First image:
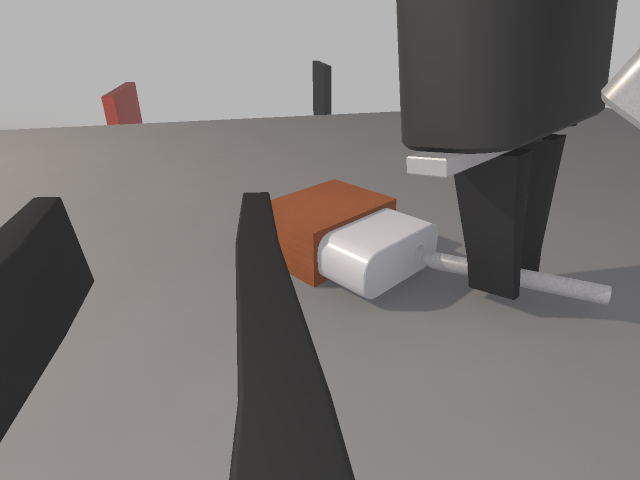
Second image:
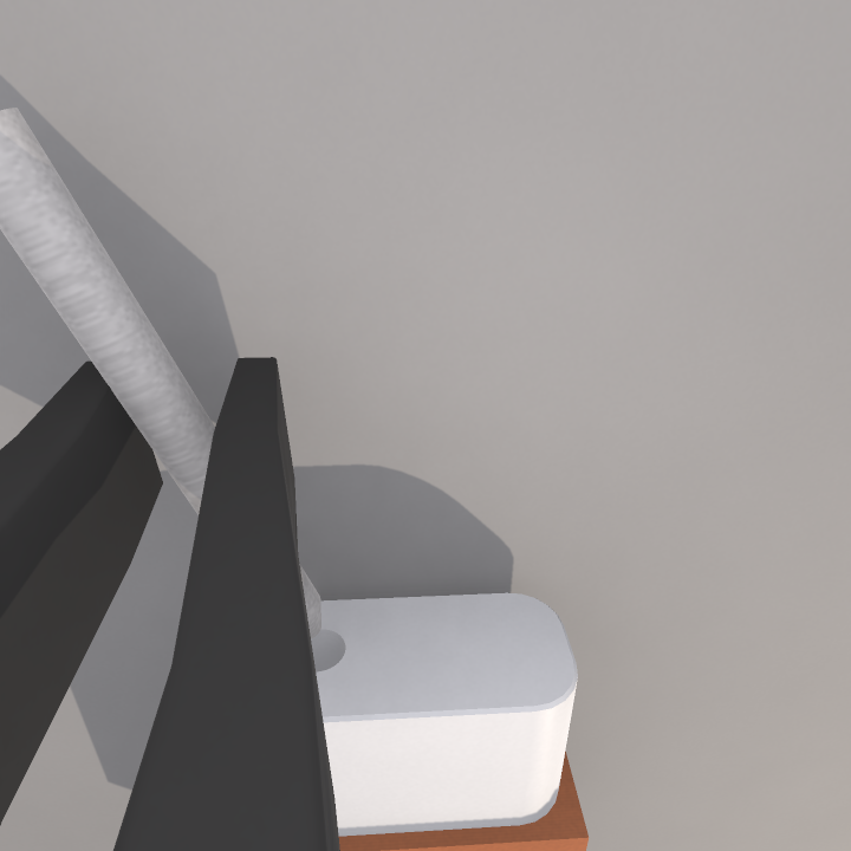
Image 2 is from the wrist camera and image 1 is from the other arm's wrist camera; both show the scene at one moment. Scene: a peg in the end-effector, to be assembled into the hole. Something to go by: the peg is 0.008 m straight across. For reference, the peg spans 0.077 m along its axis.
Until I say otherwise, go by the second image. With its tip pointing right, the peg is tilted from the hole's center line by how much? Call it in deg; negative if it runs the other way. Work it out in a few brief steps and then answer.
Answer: Tip at [310, 630]
50 mm back along its center line: [132, 358]
If it were straight, that would be at [274, 330]
The difference has a component of 148.2 px left
At about 8.7 px/mm, that's 148.2 / 8.7 = 17.0 mm
Its rear end leans asin(17.0 / 50) = 20° that way, so its tip points right
=> 20
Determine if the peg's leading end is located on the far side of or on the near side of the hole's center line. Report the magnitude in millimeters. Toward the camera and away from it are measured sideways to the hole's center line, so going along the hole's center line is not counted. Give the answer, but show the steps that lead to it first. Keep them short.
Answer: The second image: tip at [310, 630], hole at [318, 649]
The first image: tip at [423, 257], hole at [418, 253]
Let g be the gap along the axis, d the offset away from the second image's camera, and s the offset to the right in the second image
s ≈ -0.9 mm
In the second image it looks 3.1 mm out along the axis: 0.67 g + 0.74 d = 3.1
In the first image it looks 1.3 mm across the axis (down is positive): 0.74 d + 0.67 s = 1.3
Solving: g = 1.8 mm, d = 2.6 mm
=> 2.6 mm to the far side
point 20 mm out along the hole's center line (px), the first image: [455, 268]
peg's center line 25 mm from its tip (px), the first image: [476, 268]
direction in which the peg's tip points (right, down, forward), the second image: [0.34, 0.81, 0.48]
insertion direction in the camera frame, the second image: [0.00, 0.87, 0.49]
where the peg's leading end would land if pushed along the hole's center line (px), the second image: [311, 638]
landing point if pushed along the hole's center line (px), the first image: [419, 256]
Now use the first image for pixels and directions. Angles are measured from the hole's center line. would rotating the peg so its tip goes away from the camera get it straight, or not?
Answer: yes
